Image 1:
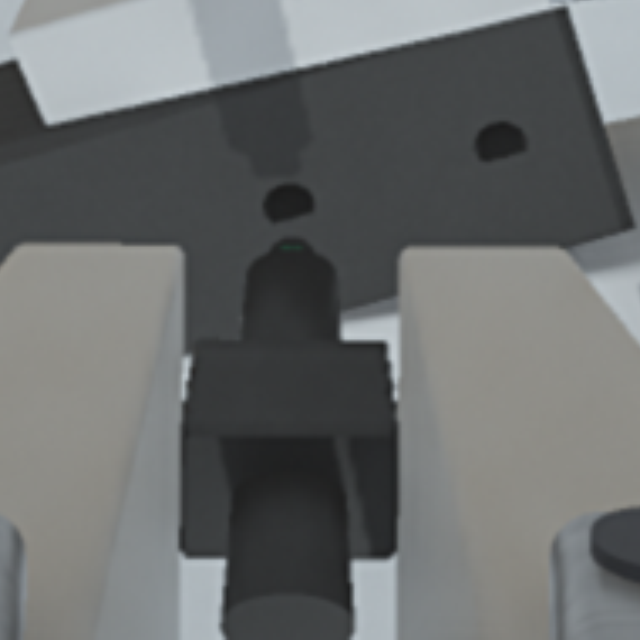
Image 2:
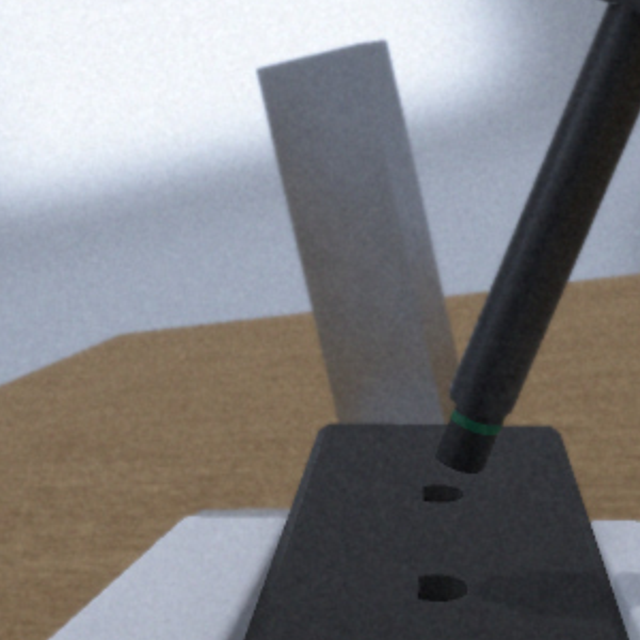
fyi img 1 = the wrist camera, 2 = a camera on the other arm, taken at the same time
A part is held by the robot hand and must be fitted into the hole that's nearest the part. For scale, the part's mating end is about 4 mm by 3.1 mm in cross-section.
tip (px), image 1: [291, 261]
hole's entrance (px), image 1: [289, 205]
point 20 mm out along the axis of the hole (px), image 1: [291, 362]
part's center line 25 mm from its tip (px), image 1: [290, 361]
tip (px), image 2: [456, 458]
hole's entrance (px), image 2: [437, 587]
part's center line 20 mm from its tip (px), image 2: [568, 192]
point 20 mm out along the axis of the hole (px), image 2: [440, 306]
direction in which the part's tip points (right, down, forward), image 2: [-0.36, 0.91, 0.21]
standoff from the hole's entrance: 0.95 cm
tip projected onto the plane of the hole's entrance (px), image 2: [454, 590]
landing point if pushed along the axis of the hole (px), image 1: [290, 192]

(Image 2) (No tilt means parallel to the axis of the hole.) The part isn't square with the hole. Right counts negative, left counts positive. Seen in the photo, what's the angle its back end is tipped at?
-21°

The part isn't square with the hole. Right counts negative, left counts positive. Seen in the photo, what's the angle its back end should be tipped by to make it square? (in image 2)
21°

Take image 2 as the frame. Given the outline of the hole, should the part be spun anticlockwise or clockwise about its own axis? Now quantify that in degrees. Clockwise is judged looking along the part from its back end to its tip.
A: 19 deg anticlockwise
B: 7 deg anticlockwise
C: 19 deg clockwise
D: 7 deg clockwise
A

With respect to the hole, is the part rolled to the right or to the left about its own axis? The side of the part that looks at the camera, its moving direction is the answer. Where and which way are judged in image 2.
left

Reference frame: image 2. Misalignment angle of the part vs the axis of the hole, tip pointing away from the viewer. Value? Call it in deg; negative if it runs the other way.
6

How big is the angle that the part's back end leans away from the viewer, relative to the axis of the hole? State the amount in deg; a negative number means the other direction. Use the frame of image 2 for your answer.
-6

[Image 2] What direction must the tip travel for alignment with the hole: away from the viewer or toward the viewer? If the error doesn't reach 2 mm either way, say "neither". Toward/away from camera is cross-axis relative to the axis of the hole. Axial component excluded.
neither

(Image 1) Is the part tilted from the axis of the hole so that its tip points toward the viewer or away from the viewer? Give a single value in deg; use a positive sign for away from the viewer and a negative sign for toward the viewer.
21

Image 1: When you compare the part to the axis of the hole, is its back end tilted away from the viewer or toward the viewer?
toward
